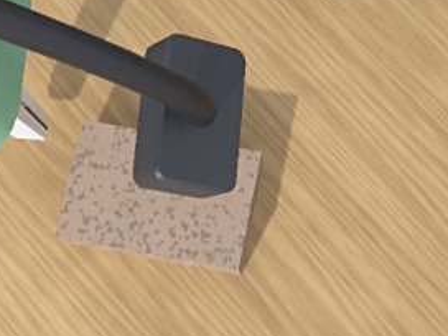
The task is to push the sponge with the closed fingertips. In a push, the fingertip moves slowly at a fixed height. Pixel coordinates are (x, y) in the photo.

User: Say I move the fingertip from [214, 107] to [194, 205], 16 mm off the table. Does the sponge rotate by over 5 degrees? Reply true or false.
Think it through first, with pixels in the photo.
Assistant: In the photo, it goes mostly down.
The center of mass is at [162, 197].
The push's line passes right of the center of mass.
Pushing down, right of the center of mass, turns it clockwise.
Answer: true
